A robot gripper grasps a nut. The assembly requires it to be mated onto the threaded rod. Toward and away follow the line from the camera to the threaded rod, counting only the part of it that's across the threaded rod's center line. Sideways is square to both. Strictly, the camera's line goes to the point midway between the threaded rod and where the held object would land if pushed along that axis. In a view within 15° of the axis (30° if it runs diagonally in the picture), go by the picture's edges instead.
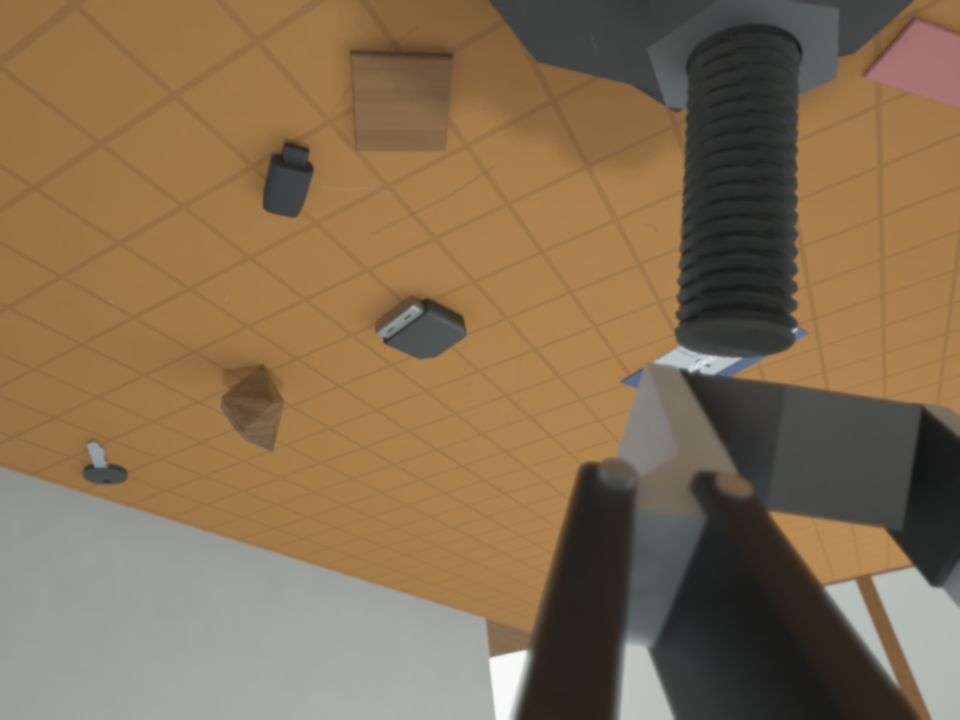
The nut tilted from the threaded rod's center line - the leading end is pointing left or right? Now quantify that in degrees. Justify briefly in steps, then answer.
Leading end at [794, 387]
20 mm back along its center line: [777, 493]
If it were straight, that would be at [793, 496]
The difference has a component of 14.9 px left
At about 5.99 px/mm, that's 14.9 / 5.99 = 2.5 mm
Its back end leans asin(2.5 / 20) = 7° that way, so its leading end points right
Final answer: right, 7°
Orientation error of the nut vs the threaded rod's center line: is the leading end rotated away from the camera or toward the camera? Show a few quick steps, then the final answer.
If it were straight, the nut would be seen about 77° from end-on
It's seen about 89° from end-on
Its back end leans 89 - 77 = 12° away from the camera, so its leading end points toward the camera
Final answer: toward
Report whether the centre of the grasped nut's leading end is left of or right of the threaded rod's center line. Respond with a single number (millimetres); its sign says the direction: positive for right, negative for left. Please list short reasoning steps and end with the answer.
Leading end at [794, 387], threaded rod at [733, 343]
Gap along the axis ≈ 10.2 mm
Pushed straight on, it lands at [794, 336]
Its miss has a component of 60.3 px right
Scale that way ≈ 5.49 px/mm
Offset = 60.3 / 5.49 = 11.0 mm
Final answer: 11.0
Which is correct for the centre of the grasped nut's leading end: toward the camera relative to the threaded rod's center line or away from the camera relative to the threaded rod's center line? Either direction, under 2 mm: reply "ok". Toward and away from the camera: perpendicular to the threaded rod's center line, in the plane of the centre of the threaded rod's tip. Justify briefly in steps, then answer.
Leading end at [794, 387], threaded rod at [733, 343]
Gap along the axis ≈ 10.2 mm
Pushed straight on, it lands at [794, 336]
Its miss has a component of 8.0 px toward the camera
Scale that way ≈ 1.47 px/mm
Offset = 8.0 / 1.47 = 5.4 mm
Final answer: toward
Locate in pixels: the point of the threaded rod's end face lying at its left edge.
[678, 343]
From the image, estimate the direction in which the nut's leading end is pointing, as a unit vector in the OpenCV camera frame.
[0.15, -0.99, -0.01]
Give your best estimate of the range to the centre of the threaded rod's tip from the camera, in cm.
14.7 cm
